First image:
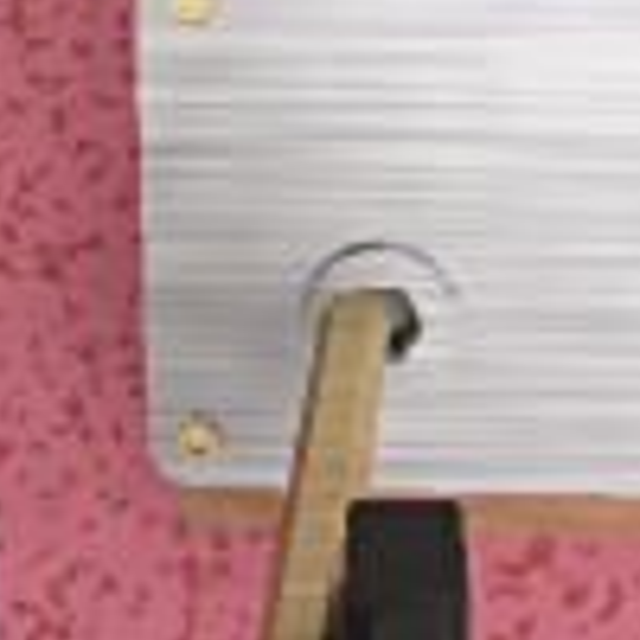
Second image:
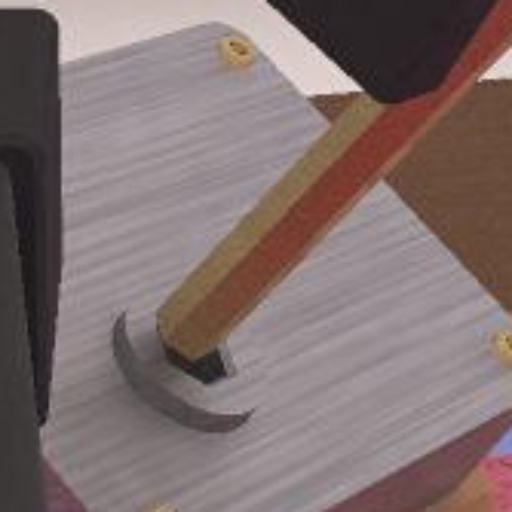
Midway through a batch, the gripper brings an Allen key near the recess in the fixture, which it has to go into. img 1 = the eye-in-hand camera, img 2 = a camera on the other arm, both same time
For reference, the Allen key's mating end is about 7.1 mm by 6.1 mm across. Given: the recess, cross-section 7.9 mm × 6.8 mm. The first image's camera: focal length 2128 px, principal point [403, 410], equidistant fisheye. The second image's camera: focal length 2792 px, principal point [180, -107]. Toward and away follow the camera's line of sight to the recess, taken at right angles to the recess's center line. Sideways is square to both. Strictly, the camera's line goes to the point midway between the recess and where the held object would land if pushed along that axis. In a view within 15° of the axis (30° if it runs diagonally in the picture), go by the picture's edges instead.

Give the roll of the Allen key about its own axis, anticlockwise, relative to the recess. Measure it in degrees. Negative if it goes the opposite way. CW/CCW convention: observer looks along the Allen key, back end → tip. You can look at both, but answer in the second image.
1
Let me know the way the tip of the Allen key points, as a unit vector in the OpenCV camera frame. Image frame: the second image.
[-0.54, 0.65, 0.53]
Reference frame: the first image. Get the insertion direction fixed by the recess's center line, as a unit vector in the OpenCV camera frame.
[0.02, -0.37, 0.93]
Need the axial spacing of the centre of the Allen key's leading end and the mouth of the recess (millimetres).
1.7
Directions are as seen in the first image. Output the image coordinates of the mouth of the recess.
[379, 325]
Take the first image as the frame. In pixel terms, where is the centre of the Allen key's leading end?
[356, 316]
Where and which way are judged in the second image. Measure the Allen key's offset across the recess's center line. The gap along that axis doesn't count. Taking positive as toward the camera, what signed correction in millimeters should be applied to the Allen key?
-1.7 mm
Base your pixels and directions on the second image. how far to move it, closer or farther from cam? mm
farther, 1.7 mm
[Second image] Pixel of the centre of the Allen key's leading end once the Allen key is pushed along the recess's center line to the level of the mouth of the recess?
[173, 344]
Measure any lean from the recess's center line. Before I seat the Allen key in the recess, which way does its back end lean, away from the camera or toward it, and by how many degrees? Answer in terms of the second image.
Toward the camera, by 3 degrees.
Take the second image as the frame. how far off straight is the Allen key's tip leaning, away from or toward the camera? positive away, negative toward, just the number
+3°
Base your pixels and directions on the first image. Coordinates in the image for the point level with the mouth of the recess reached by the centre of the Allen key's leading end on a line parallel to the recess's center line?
[356, 311]
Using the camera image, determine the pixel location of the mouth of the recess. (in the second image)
[197, 350]
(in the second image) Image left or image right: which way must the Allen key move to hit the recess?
Image right
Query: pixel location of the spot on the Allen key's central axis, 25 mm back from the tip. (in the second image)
[327, 181]
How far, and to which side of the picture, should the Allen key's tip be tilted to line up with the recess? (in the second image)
5° to the right
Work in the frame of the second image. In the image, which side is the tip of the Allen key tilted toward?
Left
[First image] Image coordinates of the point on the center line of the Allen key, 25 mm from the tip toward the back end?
[336, 434]
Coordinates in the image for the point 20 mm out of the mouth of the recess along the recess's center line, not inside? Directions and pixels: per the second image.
[302, 214]
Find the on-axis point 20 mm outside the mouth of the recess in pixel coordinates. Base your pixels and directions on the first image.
[372, 398]
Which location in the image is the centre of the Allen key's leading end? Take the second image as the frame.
[182, 333]
